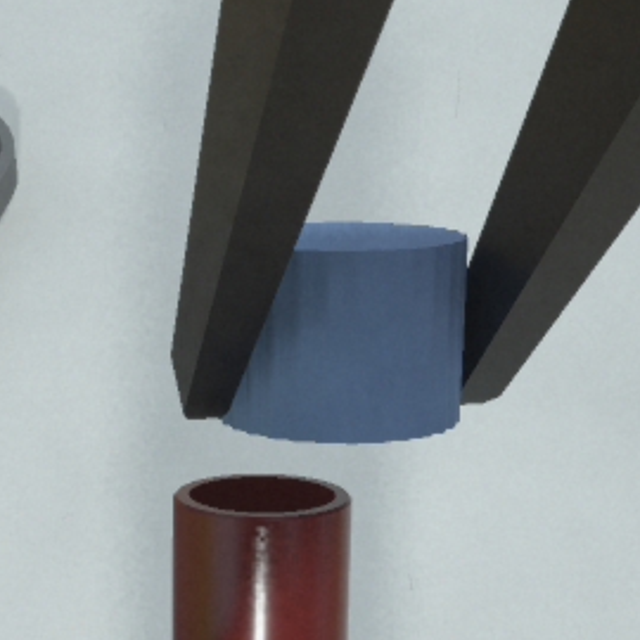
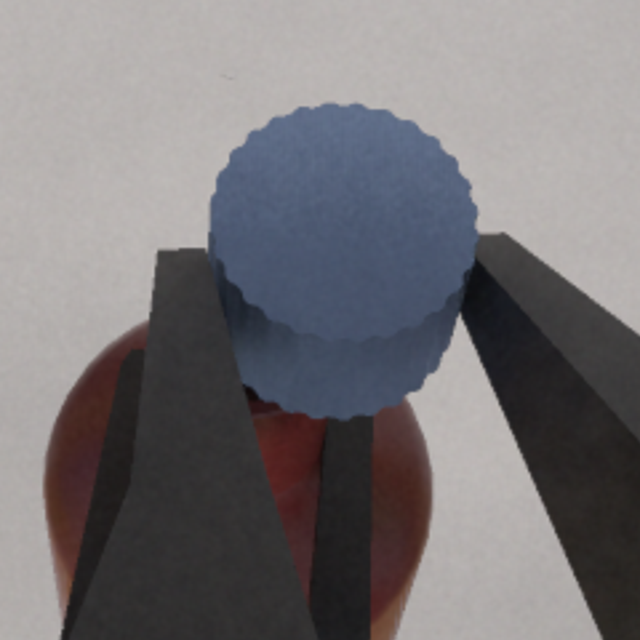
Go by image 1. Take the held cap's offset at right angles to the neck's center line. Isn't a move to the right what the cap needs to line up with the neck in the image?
No
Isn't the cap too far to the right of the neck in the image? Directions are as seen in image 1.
Yes
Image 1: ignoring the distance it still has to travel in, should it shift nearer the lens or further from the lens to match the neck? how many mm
nearer the lens, 1.2 mm
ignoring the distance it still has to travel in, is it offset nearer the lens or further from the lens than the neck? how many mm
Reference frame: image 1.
further from the lens, 1.2 mm
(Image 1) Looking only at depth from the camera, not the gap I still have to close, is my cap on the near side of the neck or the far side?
It's on the far side.
